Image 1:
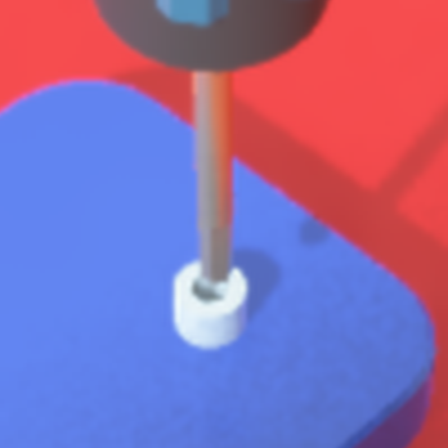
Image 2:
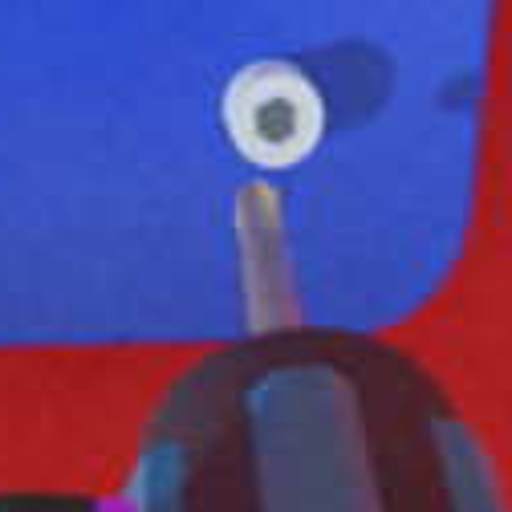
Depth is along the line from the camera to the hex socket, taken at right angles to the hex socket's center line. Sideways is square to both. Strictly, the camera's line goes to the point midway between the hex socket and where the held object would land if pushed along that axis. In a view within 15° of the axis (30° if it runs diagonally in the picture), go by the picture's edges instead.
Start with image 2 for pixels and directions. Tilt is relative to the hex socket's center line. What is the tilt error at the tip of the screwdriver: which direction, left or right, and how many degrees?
Right, 5°
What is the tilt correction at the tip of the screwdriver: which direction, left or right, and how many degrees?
Left, 5°
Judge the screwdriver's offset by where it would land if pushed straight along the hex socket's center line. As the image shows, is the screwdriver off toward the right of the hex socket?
No
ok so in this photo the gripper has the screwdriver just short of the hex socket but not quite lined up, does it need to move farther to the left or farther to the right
farther to the right
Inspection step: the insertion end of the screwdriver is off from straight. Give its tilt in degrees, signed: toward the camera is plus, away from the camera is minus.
2°
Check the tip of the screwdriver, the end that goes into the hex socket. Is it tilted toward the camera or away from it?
Toward the camera
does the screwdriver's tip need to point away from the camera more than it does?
yes
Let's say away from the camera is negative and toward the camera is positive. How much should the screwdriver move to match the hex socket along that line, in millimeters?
+2.3 mm
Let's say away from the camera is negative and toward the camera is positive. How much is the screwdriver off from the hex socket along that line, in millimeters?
-2.3 mm
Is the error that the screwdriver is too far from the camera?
Yes
